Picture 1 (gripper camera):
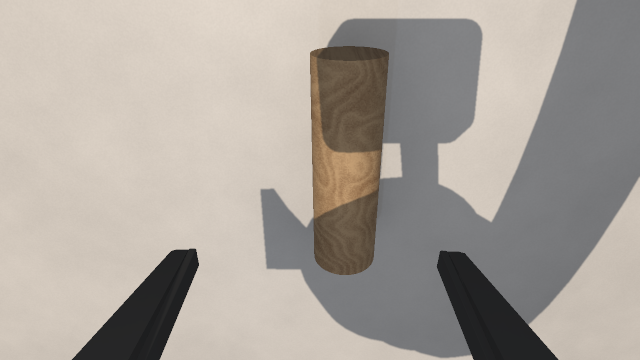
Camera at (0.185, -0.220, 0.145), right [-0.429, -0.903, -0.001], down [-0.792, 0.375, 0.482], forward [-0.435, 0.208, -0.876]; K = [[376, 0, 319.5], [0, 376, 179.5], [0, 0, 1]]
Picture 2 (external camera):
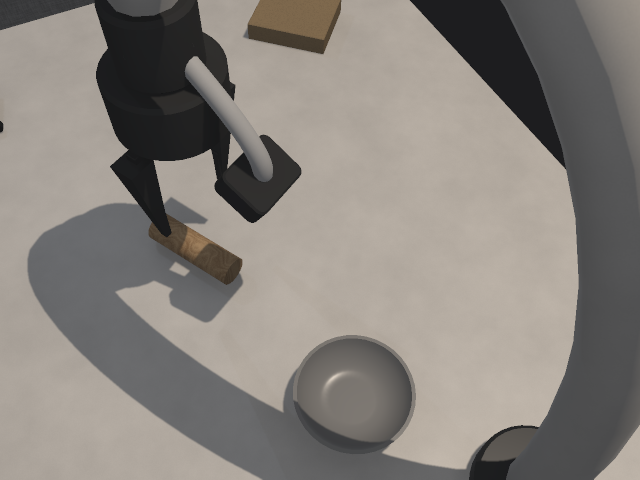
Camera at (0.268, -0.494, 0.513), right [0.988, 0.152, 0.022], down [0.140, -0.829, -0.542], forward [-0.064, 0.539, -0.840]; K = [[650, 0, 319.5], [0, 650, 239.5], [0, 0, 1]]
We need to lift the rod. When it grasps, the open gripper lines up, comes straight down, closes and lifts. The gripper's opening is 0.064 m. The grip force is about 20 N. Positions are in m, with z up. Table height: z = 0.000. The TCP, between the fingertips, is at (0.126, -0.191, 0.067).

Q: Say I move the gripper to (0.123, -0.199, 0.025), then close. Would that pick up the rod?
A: No

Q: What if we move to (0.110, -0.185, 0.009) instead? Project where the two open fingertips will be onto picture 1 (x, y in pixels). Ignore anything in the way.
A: (245, 195) and (396, 197)

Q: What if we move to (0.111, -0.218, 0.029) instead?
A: (314, 190) and (493, 192)

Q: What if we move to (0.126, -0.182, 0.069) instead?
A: (167, 271) and (406, 273)
